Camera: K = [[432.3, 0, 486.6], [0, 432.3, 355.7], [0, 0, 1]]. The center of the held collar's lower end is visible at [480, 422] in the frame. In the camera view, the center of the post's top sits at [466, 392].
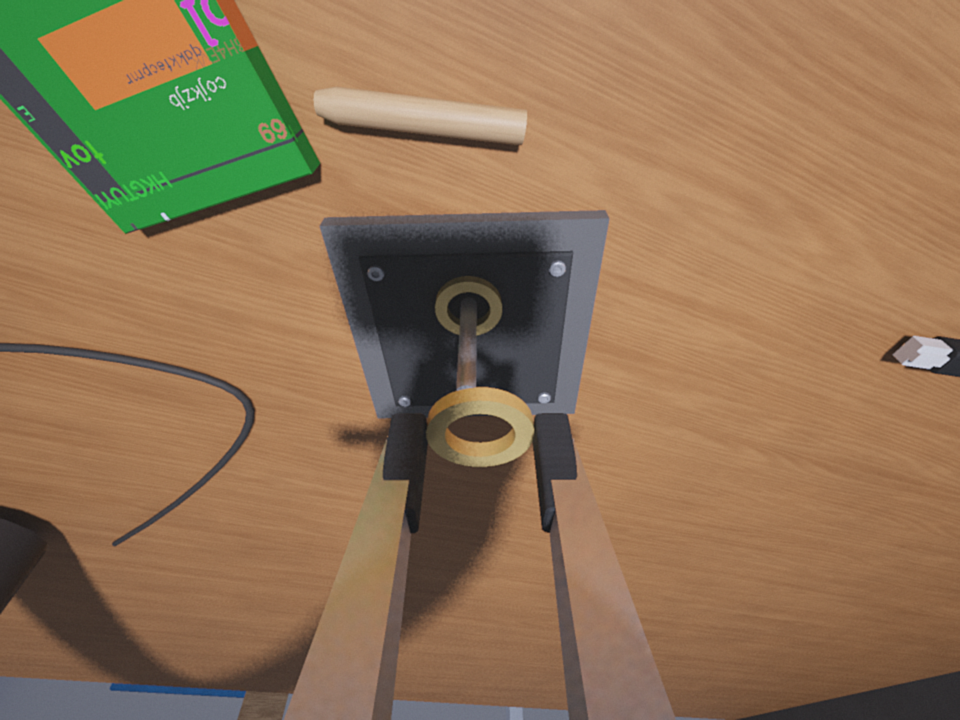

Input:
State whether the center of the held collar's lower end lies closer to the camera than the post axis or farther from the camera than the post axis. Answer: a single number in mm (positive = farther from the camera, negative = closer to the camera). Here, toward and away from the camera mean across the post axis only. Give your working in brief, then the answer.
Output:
Leading end at [480, 422], post at [466, 392]
Gap along the axis ≈ 24.4 mm
Pushed straight on, it lands at [480, 355]
Its miss has a component of 37.5 px closer to the camera
Scale that way ≈ 2.36 px/mm
Offset = 37.5 / 2.36 = 15.9 mm
Answer: -15.9
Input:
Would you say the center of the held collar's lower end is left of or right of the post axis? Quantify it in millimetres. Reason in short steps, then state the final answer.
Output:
Leading end at [480, 422], post at [466, 392]
Gap along the axis ≈ 24.4 mm
Pushed straight on, it lands at [480, 355]
Its miss has a component of 13.4 px right
Scale that way ≈ 3.35 px/mm
Offset = 13.4 / 3.35 = 4.0 mm
Answer: 4.0 mm right
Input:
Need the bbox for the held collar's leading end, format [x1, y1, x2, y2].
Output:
[427, 386, 532, 452]
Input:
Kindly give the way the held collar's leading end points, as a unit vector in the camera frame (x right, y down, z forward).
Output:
[-0.01, -0.68, 0.73]
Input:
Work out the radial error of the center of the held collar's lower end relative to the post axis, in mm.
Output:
16.4
